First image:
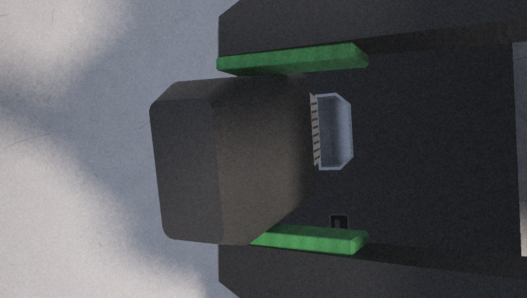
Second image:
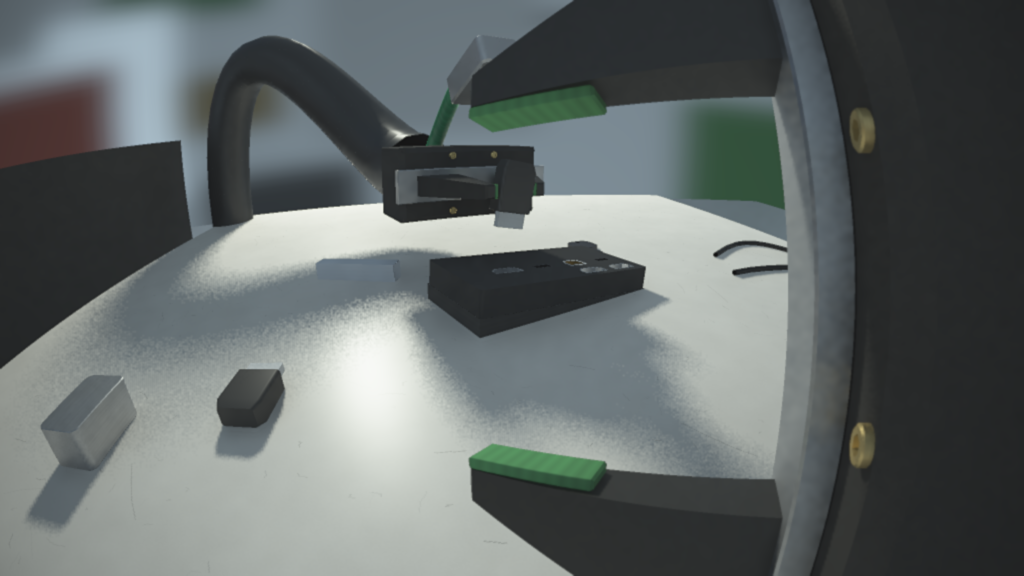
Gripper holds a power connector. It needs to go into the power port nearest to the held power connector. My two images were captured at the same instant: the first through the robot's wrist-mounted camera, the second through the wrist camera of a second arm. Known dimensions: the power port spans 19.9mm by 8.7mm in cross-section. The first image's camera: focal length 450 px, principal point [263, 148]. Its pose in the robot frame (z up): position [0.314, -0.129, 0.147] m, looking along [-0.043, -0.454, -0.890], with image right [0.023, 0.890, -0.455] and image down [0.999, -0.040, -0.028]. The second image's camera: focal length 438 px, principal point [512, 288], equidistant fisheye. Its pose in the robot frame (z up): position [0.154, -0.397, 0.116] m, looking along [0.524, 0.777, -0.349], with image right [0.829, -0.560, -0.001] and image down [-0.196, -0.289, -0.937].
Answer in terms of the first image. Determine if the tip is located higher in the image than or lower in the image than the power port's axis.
Higher
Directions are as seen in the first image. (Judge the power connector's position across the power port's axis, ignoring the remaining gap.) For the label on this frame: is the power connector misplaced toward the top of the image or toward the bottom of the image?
Top
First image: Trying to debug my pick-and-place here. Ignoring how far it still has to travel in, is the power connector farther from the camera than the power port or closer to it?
Closer
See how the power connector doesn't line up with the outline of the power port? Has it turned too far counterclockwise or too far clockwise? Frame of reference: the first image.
clockwise
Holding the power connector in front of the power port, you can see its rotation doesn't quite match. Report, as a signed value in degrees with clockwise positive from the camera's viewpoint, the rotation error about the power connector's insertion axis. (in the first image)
+2 degrees
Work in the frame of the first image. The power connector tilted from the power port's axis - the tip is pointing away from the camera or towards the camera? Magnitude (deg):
0°
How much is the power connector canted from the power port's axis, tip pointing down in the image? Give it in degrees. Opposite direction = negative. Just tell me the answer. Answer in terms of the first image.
-7
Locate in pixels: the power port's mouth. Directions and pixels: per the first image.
[334, 131]
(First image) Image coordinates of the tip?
[301, 129]
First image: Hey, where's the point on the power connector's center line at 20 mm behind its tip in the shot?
[261, 144]
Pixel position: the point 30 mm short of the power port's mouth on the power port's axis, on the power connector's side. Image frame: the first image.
[291, 134]
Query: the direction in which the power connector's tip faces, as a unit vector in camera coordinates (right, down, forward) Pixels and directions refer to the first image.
[0.44, -0.17, 0.88]
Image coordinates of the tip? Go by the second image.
[506, 227]
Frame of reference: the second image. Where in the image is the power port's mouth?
[506, 270]
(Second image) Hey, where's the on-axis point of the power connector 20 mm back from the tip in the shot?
[511, 196]
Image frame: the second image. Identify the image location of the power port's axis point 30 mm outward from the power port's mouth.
[509, 225]
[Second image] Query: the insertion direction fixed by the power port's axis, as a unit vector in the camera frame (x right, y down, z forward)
[-0.07, 0.95, 0.31]
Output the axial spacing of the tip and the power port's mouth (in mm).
28.4
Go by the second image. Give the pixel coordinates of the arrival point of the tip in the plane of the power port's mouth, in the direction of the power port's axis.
[504, 269]
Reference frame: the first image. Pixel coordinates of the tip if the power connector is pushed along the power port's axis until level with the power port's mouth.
[340, 128]
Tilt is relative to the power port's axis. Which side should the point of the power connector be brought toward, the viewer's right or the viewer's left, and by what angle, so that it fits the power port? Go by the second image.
The viewer's right, 6°
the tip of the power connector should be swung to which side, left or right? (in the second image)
right
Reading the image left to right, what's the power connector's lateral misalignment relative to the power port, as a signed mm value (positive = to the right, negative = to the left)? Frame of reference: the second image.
-1.7 mm
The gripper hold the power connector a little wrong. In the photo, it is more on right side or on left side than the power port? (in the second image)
Left side
